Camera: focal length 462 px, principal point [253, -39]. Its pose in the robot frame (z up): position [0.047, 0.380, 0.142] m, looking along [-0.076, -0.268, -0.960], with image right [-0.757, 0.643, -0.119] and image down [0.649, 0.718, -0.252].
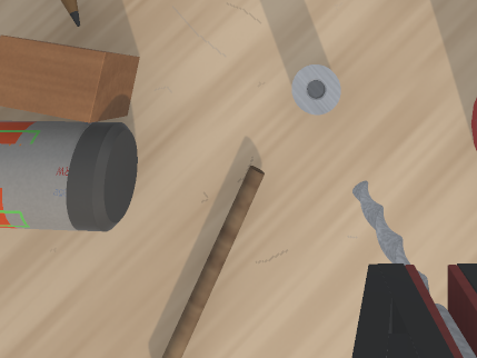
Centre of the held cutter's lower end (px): [360, 187]
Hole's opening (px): [316, 89]
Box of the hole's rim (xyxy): [307, 80, 325, 98]
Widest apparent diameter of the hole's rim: 19 px
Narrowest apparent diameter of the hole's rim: 18 px
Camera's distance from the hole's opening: 12.5 cm

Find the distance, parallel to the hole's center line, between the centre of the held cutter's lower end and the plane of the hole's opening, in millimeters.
Unclear when looking along the axis: probably 21 to 35 mm. A look from the side would help.
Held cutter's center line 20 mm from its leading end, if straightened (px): [375, 218]
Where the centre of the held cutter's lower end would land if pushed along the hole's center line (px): [346, 158]

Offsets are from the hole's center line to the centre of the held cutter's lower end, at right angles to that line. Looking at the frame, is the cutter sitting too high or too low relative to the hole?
Too low

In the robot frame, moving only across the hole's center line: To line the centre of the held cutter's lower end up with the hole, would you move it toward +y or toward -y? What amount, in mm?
-y, 17.1 mm

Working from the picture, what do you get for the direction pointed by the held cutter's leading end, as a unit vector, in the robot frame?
[-0.04, -0.28, -0.96]

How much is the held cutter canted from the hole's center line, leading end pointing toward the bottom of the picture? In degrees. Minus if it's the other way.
-14

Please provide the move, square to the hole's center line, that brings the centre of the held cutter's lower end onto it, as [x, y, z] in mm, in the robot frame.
[-5.4, -17.1, 0.0]

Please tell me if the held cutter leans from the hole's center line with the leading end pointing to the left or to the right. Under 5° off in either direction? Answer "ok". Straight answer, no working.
Left

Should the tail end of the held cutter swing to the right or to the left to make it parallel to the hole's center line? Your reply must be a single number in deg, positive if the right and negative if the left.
-9

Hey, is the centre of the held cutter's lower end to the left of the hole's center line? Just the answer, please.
No
